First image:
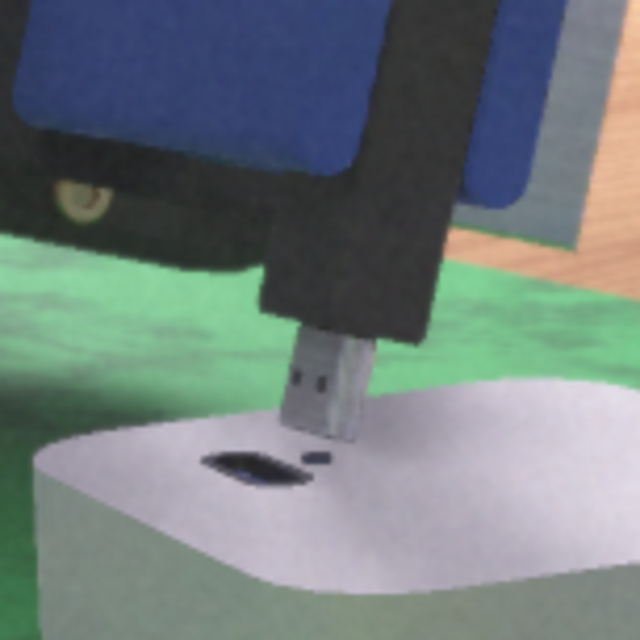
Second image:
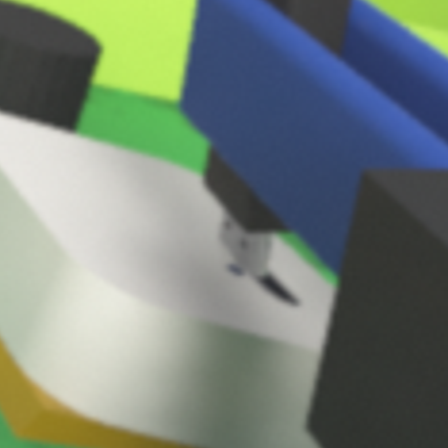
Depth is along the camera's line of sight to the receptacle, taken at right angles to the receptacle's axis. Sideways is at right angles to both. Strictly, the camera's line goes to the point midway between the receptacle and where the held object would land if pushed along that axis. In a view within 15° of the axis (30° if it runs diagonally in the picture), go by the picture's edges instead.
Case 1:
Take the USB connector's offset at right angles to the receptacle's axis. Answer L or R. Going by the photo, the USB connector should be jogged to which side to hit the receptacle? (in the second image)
R

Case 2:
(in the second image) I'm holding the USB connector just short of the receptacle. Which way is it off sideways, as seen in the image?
Left.

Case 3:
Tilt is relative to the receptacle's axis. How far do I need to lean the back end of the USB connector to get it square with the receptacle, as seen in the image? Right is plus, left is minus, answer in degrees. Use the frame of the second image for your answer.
10°

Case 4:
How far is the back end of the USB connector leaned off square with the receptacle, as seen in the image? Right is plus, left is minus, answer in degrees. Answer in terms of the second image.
-10°

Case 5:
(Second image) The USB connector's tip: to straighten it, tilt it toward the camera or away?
Toward, by 15°.
